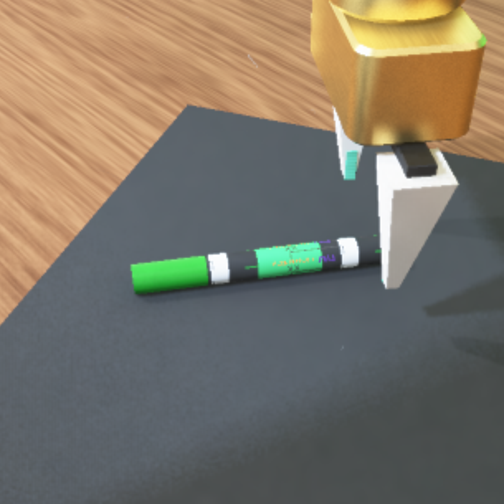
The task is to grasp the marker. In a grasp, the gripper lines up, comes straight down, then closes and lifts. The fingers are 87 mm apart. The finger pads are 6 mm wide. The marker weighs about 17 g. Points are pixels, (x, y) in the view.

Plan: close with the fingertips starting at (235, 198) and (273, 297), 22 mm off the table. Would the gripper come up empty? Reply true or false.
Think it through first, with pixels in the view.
Way in: clear.
Between the pads: nothing. They close 6 mm short of it.
Answer: true
